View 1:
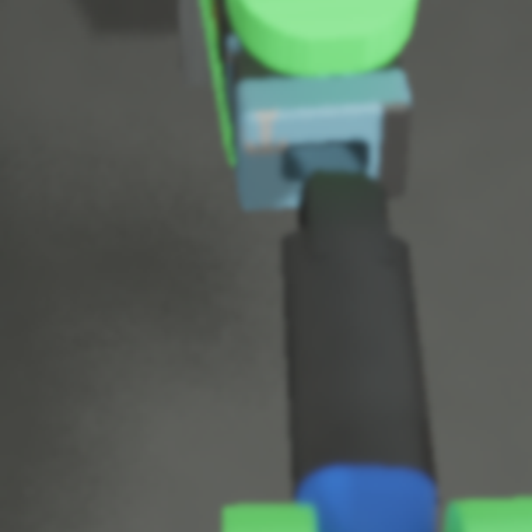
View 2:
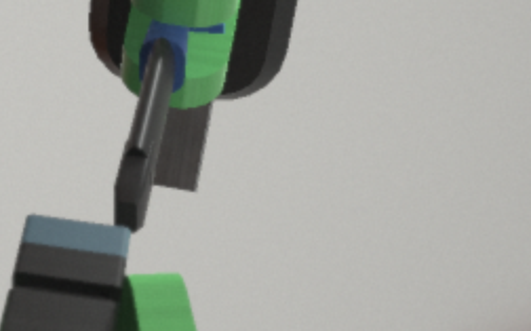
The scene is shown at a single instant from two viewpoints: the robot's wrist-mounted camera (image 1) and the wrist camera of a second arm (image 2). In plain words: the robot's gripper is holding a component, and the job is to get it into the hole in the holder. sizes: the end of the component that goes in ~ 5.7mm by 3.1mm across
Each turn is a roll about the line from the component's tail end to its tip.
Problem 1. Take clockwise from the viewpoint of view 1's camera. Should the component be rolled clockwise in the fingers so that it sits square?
no

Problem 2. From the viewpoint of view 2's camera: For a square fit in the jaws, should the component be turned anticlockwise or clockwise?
clockwise

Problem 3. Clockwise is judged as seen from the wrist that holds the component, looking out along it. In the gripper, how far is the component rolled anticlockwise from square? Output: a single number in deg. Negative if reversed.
-6
